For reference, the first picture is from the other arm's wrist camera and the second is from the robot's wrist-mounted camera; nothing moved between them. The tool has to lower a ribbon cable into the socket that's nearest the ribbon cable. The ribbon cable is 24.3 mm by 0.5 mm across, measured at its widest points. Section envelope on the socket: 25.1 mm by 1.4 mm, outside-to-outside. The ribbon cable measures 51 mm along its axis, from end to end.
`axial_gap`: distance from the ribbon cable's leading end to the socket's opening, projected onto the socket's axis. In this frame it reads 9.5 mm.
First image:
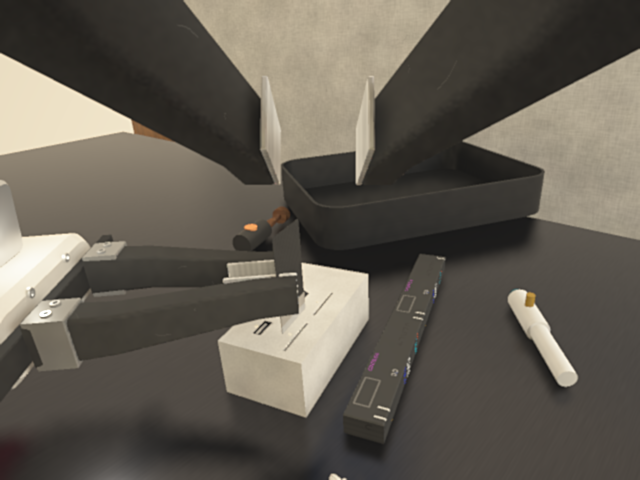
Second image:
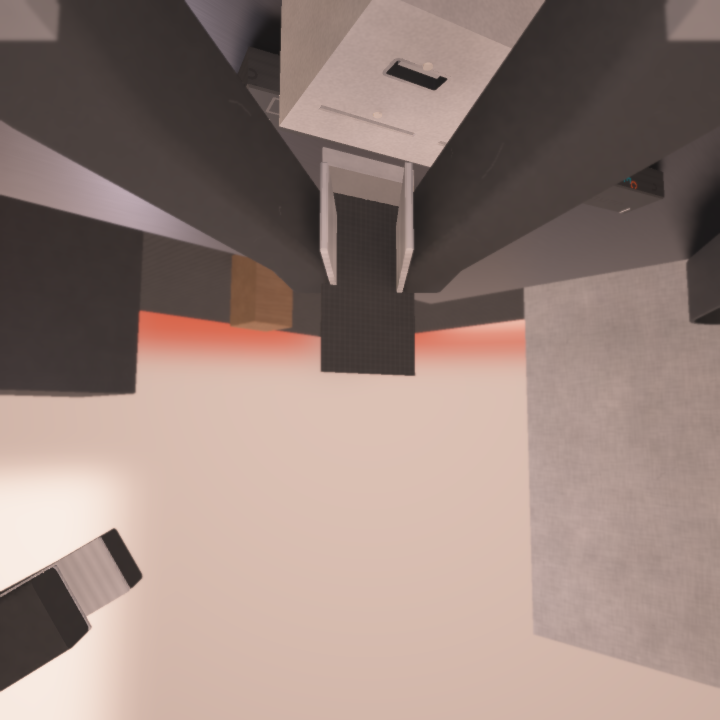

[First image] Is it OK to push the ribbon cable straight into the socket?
Yes. It's lined up and straight, so slide it straight in.

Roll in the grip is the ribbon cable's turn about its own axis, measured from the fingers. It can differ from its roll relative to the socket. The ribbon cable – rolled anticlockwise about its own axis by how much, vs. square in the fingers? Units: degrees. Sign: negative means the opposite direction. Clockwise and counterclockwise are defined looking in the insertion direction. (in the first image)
-28.9
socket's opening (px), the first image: (296, 336)
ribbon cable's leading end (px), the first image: (294, 320)
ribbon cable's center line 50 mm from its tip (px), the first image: (285, 229)
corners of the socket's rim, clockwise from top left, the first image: (306, 322), (308, 322), (285, 350), (283, 350)
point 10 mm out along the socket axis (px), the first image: (294, 319)
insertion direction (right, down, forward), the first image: [0.06, 0.91, 0.41]
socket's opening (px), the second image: (369, 121)
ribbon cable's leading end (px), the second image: (369, 159)
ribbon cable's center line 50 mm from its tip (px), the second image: (369, 371)
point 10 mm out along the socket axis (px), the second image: (369, 162)
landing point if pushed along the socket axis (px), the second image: (370, 121)
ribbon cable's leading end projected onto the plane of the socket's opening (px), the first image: (295, 335)
